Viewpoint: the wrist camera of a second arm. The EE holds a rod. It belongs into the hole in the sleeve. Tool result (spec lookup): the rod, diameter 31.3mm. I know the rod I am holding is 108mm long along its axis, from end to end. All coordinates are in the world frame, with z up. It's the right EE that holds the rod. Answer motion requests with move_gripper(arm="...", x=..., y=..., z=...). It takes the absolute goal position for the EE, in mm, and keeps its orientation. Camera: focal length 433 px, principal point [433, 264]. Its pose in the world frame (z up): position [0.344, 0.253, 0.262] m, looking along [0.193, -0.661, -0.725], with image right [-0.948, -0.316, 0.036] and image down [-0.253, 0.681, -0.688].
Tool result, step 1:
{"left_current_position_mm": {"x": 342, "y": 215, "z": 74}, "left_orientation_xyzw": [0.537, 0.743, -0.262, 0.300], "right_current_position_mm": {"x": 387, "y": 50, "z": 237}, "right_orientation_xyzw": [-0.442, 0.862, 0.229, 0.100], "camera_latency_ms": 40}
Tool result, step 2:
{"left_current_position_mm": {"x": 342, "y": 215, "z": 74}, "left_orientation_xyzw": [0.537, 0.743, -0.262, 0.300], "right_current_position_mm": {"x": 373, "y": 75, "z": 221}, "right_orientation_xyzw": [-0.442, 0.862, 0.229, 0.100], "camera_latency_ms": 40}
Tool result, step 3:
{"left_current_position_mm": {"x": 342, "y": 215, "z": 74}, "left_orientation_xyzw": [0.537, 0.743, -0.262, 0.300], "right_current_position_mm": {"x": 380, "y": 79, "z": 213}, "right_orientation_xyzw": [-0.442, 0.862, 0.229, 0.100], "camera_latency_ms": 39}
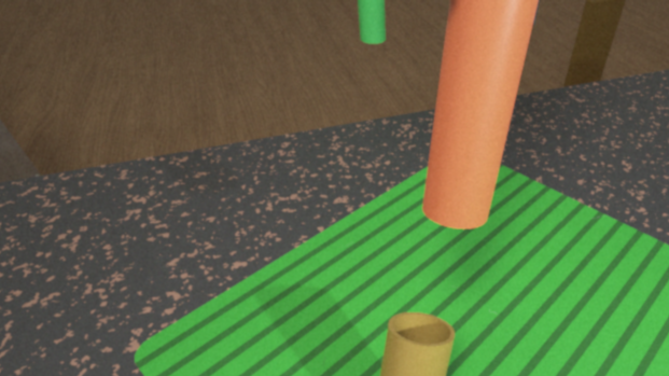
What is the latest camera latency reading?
39 ms
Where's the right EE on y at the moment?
79
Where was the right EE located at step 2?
{"x": 373, "y": 75, "z": 221}
